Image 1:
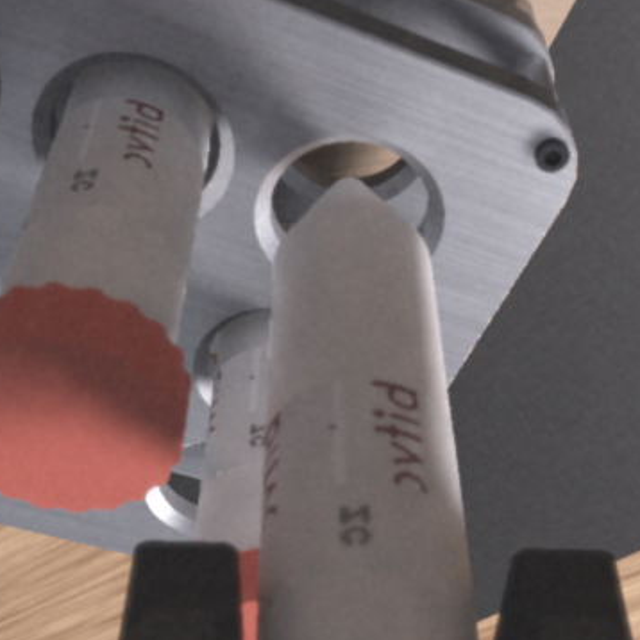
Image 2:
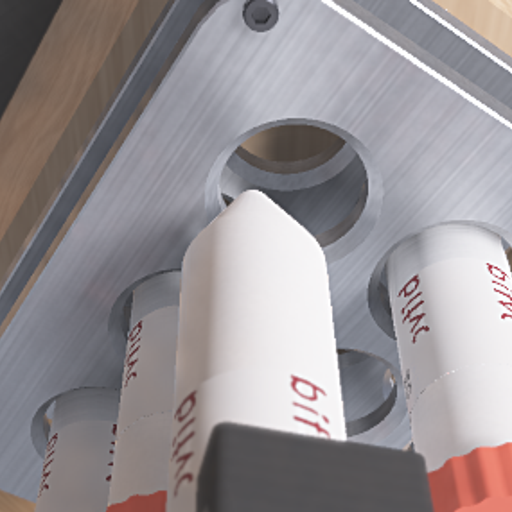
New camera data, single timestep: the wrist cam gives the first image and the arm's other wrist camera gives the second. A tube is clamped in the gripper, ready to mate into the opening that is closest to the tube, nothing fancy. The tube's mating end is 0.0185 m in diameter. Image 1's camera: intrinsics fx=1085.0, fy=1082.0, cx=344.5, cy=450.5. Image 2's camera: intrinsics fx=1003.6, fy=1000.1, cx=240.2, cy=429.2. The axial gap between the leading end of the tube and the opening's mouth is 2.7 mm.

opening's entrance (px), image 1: (349, 221)
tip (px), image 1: (348, 193)
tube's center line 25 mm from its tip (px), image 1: (353, 317)
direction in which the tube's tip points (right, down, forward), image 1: [-0.02, -0.72, 0.70]
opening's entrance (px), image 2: (293, 199)
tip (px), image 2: (252, 204)
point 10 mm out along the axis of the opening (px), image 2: (296, 241)
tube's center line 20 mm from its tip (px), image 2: (254, 290)
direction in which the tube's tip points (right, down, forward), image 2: [-0.01, -0.70, 0.71]
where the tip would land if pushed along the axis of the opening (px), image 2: (252, 193)
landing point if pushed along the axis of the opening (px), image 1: (348, 181)
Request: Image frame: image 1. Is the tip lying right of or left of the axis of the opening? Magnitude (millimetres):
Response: 0.1 mm left
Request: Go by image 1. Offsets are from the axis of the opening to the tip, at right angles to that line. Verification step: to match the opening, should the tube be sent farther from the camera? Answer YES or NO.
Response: YES
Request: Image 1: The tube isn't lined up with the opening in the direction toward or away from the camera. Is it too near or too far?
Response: Too near
